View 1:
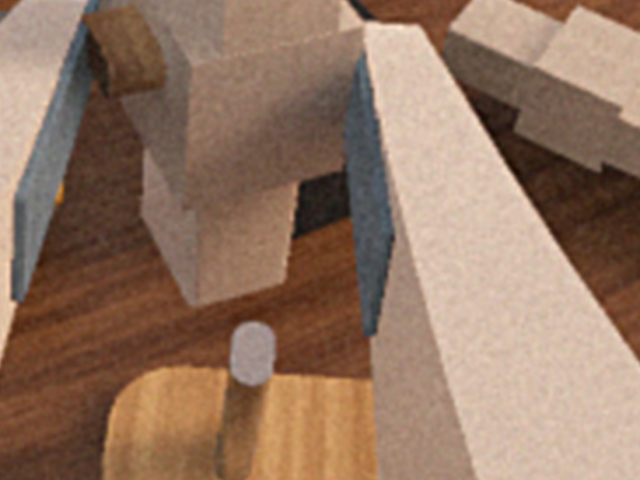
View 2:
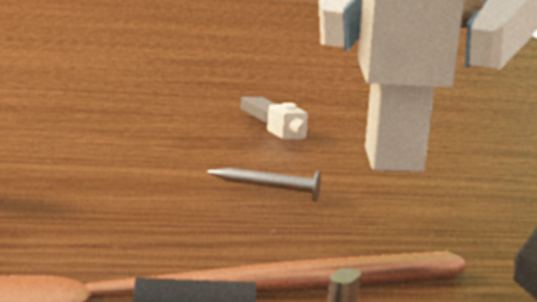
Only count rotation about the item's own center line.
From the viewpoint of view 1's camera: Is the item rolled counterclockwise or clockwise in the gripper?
Counterclockwise
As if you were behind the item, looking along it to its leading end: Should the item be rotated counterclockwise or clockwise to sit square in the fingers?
Clockwise
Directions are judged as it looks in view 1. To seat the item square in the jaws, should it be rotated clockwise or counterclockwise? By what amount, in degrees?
Clockwise, 27°
